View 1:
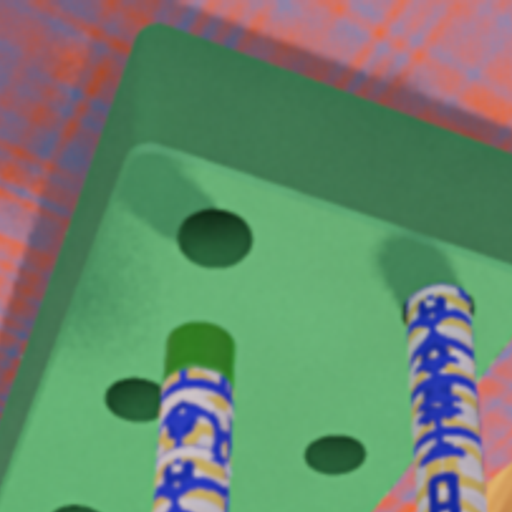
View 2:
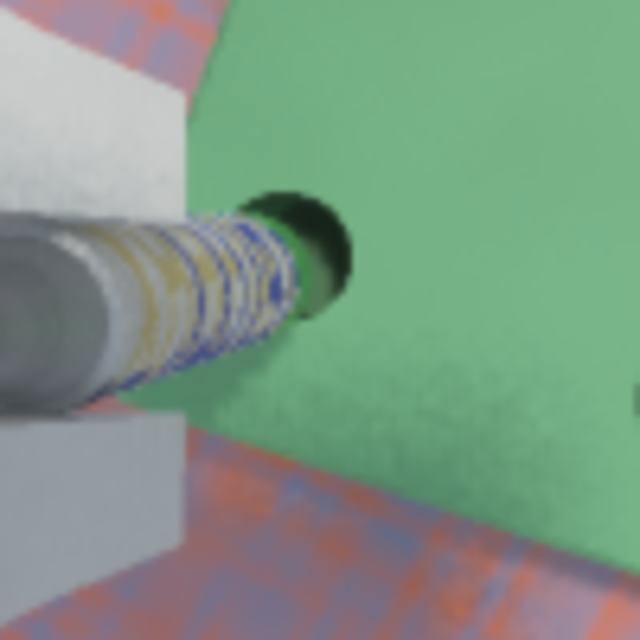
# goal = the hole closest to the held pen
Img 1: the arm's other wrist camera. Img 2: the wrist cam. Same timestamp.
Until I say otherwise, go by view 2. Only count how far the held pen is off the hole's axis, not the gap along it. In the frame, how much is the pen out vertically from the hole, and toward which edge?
1.4 mm, toward the bottom edge
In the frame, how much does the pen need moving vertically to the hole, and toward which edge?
1.4 mm, toward the top edge
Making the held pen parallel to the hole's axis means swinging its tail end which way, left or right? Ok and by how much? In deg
1° left
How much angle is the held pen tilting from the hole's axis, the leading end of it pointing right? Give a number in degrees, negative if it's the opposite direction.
-1
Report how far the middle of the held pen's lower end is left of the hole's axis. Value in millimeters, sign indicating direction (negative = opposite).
-0.2
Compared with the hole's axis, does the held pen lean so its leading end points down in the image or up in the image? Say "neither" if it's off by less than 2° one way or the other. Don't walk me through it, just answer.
neither
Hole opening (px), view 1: (215, 239)
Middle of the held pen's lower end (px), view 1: (201, 341)
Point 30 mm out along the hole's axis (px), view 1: (209, 408)
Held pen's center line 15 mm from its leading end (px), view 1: (195, 431)
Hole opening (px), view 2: (285, 257)
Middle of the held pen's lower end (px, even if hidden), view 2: (248, 277)
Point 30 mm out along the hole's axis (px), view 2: (215, 259)
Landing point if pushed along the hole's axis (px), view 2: (288, 274)
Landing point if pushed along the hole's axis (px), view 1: (204, 240)
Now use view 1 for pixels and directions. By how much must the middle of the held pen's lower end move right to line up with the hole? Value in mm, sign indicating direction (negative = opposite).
1.4
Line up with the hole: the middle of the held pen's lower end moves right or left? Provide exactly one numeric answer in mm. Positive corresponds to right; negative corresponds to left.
1.4
